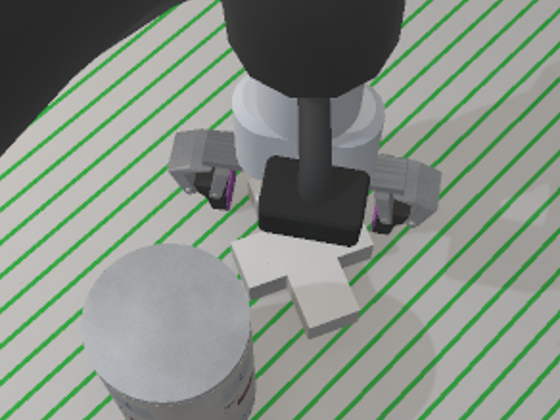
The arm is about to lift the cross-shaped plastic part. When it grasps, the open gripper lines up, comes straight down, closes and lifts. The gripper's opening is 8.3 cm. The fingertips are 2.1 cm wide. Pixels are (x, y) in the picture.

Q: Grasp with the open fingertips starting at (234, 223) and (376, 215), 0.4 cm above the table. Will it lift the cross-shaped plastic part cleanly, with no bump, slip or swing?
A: Yes
